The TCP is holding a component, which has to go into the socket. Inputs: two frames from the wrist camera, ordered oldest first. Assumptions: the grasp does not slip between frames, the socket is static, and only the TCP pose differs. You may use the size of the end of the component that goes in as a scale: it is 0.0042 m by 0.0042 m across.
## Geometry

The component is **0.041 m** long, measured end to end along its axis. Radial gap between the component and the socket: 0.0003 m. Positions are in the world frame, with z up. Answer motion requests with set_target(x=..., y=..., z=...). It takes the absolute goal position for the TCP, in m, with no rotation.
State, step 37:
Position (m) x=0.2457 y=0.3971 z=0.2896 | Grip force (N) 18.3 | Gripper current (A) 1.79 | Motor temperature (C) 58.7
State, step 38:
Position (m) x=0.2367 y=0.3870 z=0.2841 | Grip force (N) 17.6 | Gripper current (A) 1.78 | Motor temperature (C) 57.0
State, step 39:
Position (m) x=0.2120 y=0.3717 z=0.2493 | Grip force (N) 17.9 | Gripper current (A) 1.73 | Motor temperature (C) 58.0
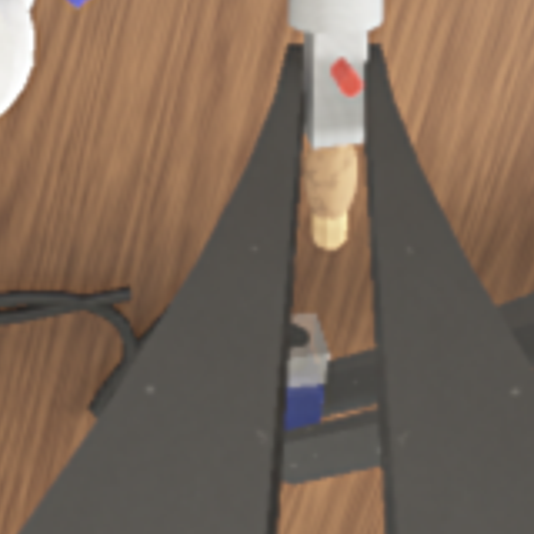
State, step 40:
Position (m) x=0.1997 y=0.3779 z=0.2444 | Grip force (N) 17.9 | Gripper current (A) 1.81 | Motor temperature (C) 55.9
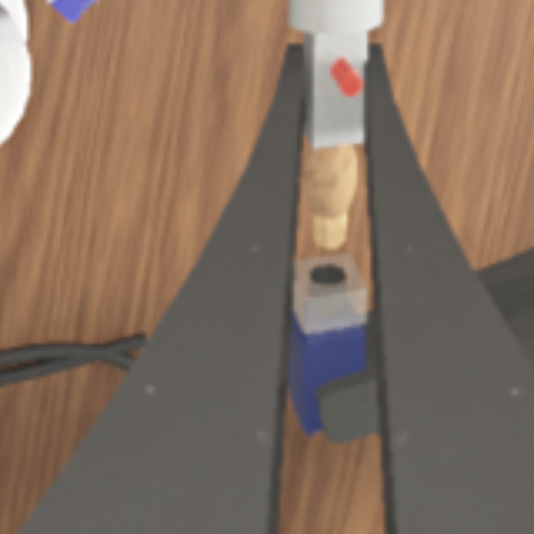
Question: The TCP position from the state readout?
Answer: x=0.1997 y=0.3779 z=0.2444

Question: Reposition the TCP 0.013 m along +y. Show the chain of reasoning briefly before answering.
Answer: Now at x=0.1997 y=0.3779 z=0.2444
Move by x=0.0000 y=0.0130 z=0.0000
x: 0.1997 + 0.0000 = 0.1997
y: 0.3779 + 0.0130 = 0.3909
z: 0.2444 + 0.0000 = 0.2444
Final answer: set_target(x=0.1997, y=0.3909, z=0.2444)

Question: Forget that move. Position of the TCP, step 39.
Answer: x=0.2120 y=0.3717 z=0.2493
